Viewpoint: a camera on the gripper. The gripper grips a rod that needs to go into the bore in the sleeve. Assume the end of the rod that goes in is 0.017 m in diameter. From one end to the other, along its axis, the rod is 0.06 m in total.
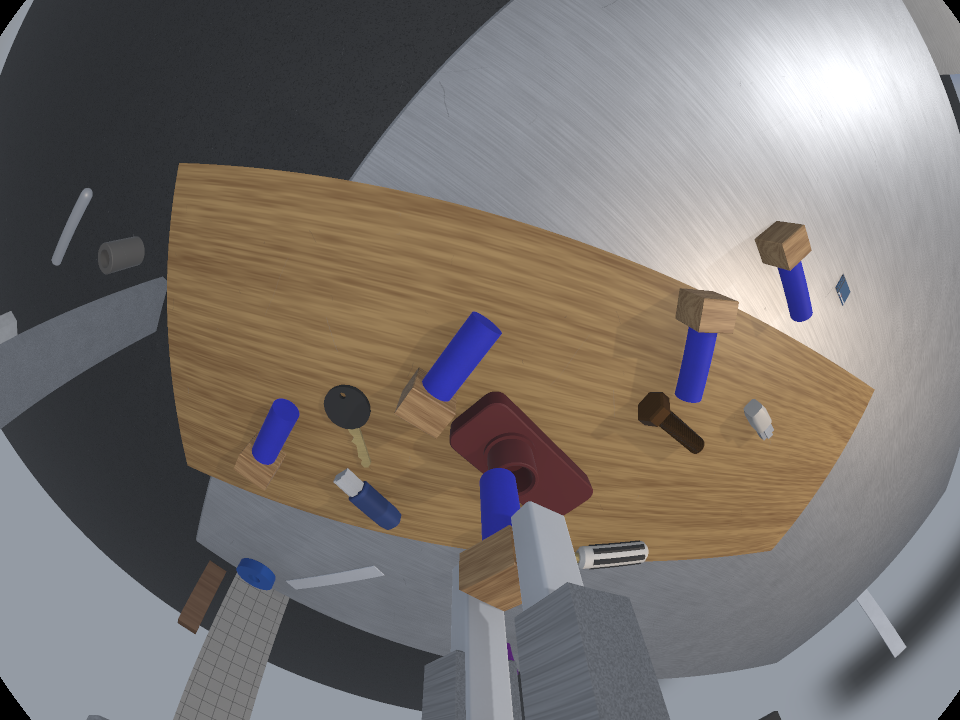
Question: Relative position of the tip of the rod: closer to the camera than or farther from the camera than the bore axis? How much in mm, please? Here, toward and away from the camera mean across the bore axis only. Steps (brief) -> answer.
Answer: Tip at (497, 481), bore at (514, 482)
Gap along the axis ≈ 5.8 mm
Pushed straight in, it lands at (496, 473)
Its miss has a component of 10.4 px closer to the camera
Scale that way ≈ 1.51 px/mm
Offset = 10.4 / 1.51 = 6.9 mm
=> Closer, 6.9 mm
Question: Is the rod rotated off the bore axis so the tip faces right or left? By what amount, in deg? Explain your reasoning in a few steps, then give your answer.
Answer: Tip at (497, 481)
50 mm back along its center line: (506, 568)
If it were straight, that would be at (506, 568)
The difference has a component of 0.0 px right
At about 2.74 px/mm, that's 0.0 / 2.74 = 0.0 mm
Its rear end leans asin(0.0 / 50) = 0° that way
=> 0 deg
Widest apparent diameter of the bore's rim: 38 px
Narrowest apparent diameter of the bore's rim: 27 px
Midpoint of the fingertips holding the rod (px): (505, 545)
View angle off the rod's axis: 42 deg
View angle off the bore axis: 42 deg
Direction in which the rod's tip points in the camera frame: [-0.04, -0.37, 0.93]
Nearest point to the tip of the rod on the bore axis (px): (515, 489)
